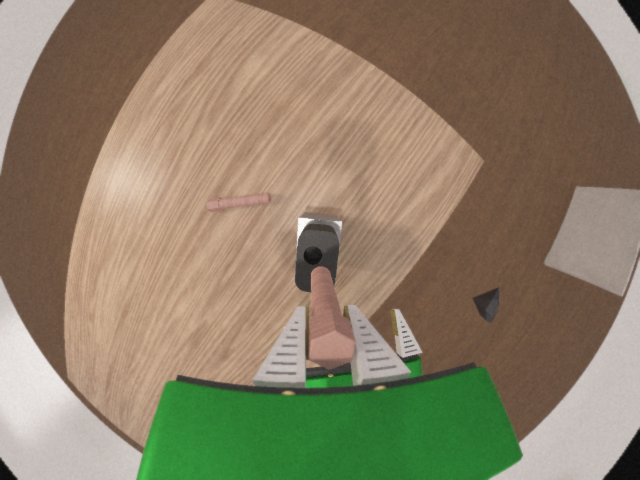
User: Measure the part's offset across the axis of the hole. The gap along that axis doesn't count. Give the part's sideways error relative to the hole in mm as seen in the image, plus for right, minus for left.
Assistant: +7.7 mm

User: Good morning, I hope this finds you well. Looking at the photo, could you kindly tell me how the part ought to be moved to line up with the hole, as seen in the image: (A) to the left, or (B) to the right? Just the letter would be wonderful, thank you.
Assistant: A

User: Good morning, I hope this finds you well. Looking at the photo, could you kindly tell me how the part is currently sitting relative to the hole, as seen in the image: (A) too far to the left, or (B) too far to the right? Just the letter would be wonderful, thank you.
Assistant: B

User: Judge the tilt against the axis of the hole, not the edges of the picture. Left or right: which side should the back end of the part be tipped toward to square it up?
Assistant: Left

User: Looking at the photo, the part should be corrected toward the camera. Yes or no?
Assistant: Yes
